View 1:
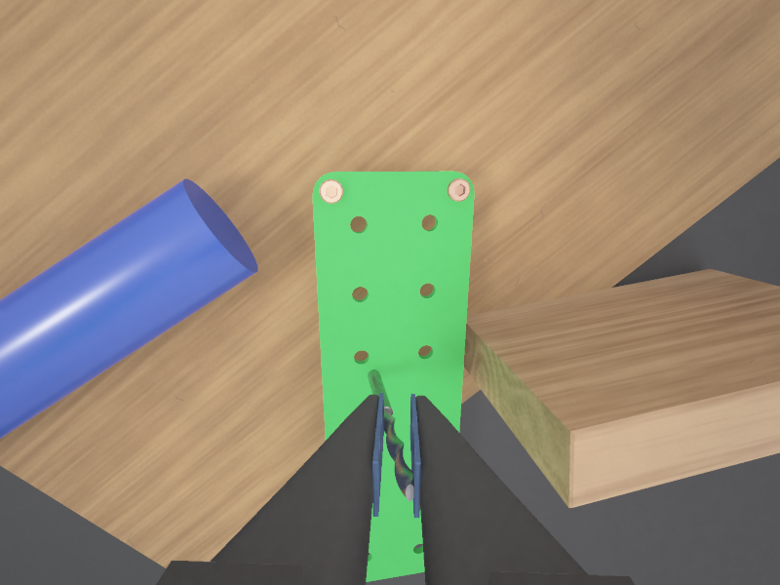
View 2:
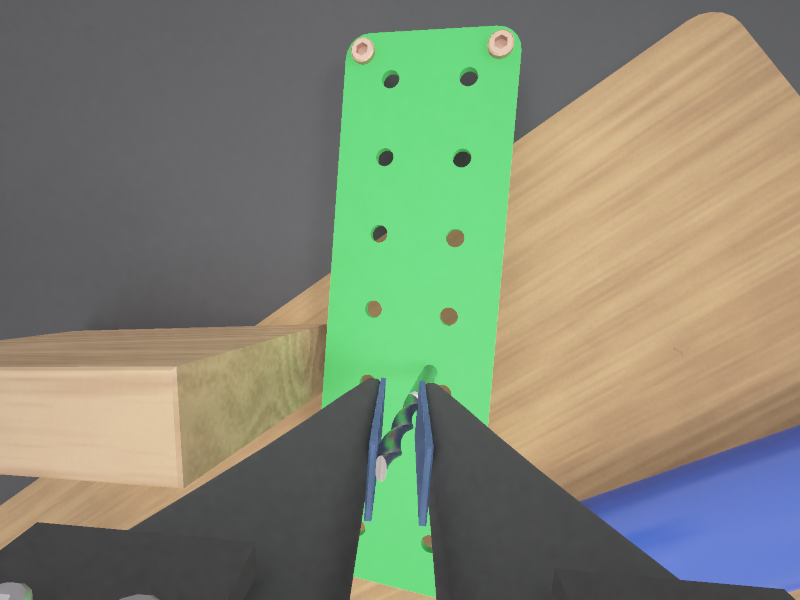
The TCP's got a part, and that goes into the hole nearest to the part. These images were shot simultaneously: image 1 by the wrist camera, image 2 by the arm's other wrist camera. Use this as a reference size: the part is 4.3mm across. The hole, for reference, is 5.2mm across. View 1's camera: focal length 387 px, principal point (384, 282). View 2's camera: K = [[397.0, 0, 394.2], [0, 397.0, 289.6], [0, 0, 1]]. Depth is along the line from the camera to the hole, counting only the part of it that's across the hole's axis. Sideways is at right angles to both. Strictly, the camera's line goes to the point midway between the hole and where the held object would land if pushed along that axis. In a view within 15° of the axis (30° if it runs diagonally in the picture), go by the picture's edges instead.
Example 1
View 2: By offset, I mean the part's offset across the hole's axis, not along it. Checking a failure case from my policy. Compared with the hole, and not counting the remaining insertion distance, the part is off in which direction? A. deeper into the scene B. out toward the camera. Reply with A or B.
B
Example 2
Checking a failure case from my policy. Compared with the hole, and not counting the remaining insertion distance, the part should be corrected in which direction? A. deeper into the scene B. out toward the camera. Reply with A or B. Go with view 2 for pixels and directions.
A
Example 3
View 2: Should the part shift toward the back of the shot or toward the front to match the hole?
Toward the back
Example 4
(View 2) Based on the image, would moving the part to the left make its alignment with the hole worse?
Yes
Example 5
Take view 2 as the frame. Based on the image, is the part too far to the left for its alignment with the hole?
Yes
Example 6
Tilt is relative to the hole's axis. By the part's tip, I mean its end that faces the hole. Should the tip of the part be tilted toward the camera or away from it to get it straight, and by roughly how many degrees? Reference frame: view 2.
Away from the camera, 3°
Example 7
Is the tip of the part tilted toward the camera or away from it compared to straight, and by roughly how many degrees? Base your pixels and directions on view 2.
Toward the camera, 3°
